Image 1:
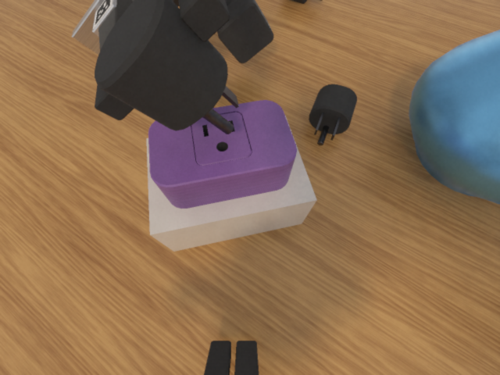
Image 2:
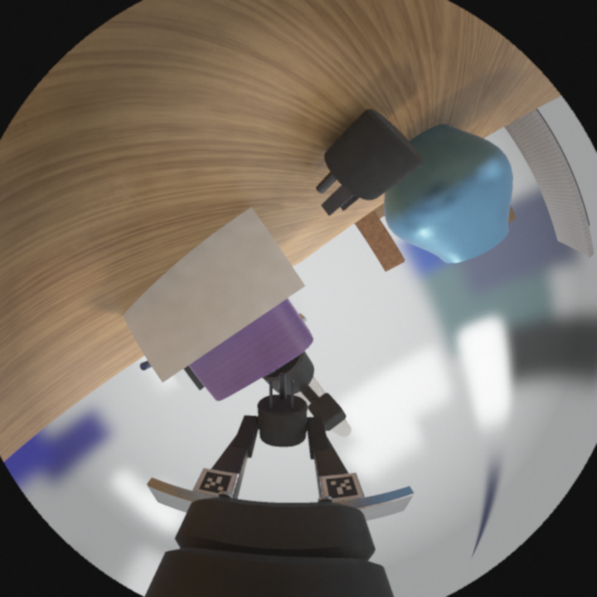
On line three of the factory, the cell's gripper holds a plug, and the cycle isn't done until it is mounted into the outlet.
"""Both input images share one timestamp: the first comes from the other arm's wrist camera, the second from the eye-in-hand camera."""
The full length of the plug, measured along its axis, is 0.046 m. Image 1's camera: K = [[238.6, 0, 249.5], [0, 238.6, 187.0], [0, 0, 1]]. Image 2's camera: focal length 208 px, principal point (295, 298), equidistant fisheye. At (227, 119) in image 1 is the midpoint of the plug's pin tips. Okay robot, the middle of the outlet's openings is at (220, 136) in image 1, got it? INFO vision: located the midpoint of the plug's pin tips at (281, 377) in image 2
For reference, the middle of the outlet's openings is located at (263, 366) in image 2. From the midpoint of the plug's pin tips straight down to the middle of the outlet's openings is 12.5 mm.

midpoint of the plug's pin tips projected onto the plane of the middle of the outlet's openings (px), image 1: (229, 137)

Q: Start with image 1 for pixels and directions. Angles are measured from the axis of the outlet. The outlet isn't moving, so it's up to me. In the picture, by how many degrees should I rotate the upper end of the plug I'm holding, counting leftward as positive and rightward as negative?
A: -34°
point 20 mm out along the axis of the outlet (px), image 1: (214, 105)
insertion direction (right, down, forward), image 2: [-0.56, -0.83, -0.06]
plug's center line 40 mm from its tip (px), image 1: (142, 51)
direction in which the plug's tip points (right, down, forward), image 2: [0.01, -1.00, -0.02]

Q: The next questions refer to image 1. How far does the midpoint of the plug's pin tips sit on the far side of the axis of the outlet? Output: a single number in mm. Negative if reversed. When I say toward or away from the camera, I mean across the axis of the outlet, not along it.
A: -1.3

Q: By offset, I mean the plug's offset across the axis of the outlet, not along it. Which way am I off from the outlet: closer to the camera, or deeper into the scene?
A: Closer to the camera.
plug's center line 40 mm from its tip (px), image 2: (282, 429)
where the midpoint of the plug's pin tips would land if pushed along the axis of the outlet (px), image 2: (269, 361)
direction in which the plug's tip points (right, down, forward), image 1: [0.56, 0.28, 0.78]
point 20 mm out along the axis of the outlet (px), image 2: (283, 390)
